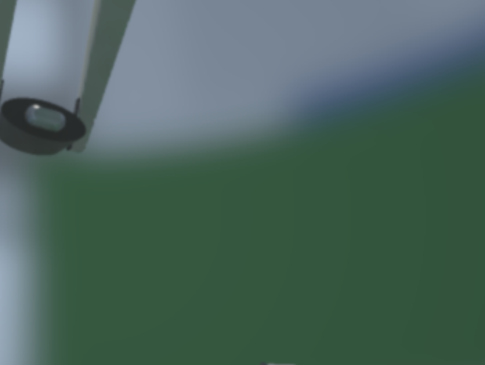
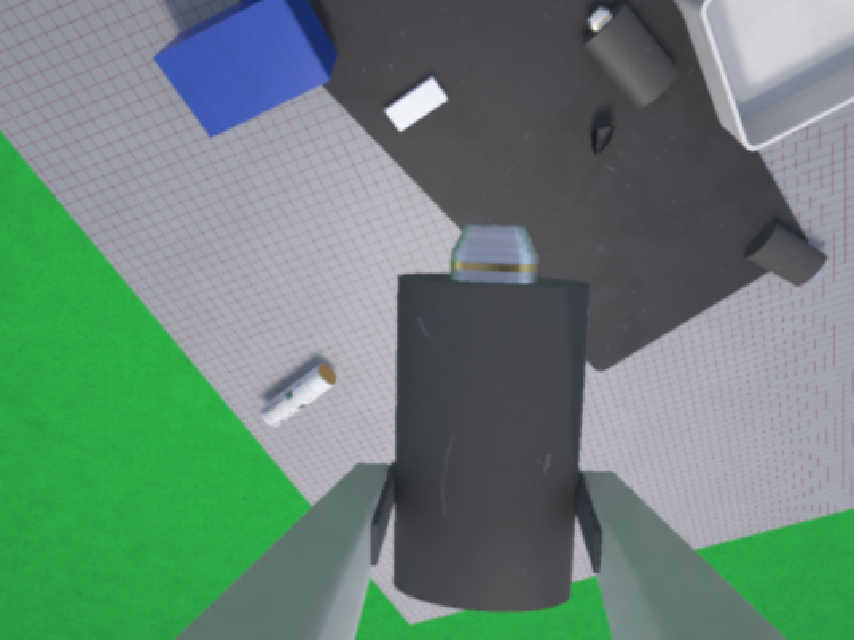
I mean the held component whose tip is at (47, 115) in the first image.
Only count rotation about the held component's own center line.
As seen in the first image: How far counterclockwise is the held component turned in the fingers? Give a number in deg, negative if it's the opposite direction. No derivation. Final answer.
-4
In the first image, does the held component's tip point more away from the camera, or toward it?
Toward
